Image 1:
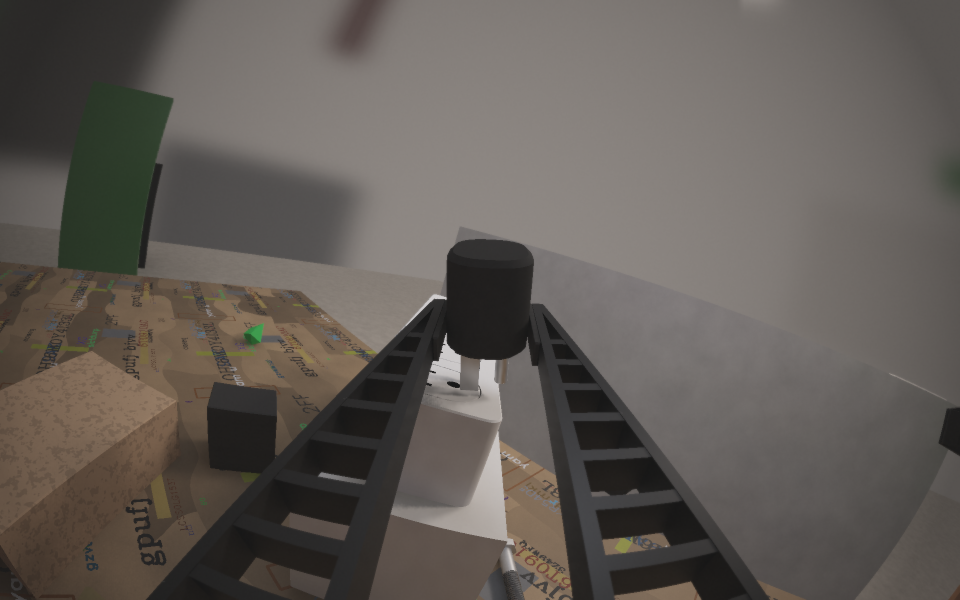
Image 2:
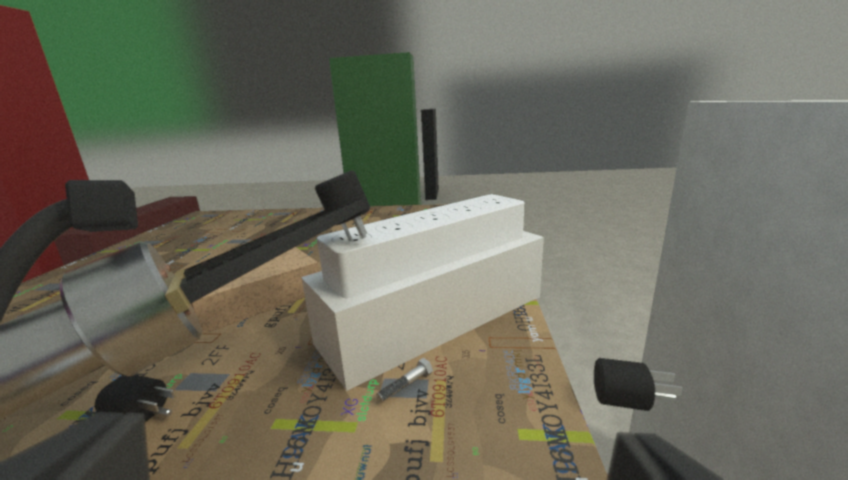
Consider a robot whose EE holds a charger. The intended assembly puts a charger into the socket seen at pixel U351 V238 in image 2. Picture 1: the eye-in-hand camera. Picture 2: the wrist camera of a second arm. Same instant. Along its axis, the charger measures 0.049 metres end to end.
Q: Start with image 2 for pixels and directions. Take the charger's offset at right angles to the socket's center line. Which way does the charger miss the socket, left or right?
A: right
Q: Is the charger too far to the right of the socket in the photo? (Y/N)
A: Y
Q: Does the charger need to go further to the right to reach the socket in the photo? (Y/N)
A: N
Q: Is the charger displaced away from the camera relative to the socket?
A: No
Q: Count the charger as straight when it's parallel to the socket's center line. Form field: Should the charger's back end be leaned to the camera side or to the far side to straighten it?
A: The back end should be leaned 8° to the camera side.
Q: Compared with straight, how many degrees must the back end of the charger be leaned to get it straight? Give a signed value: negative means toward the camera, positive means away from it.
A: -8°
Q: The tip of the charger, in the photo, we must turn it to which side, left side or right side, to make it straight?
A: left
